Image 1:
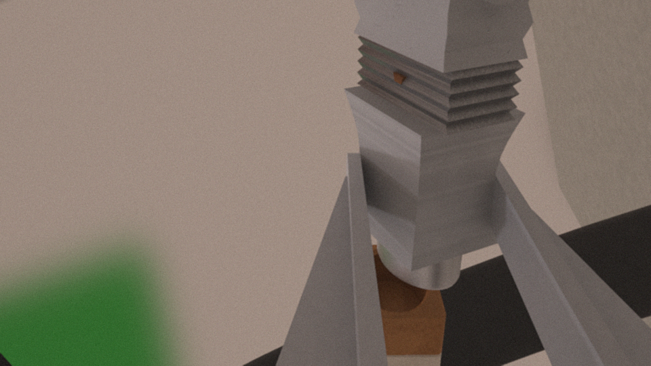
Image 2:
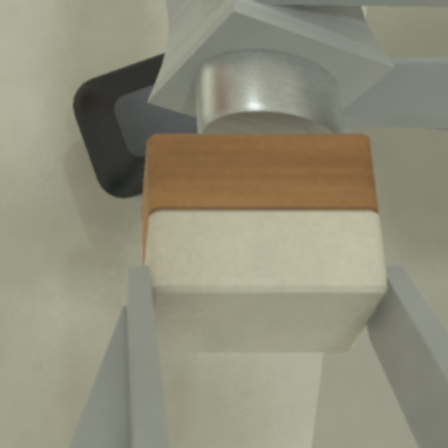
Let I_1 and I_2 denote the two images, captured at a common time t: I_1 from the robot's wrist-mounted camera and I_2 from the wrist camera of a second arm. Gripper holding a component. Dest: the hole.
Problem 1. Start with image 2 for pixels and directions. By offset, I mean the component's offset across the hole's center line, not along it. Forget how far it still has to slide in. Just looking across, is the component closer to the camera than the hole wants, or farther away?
farther away

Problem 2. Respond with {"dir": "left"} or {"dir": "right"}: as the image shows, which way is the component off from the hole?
{"dir": "right"}

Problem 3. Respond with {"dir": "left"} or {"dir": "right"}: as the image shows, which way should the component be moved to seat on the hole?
{"dir": "left"}
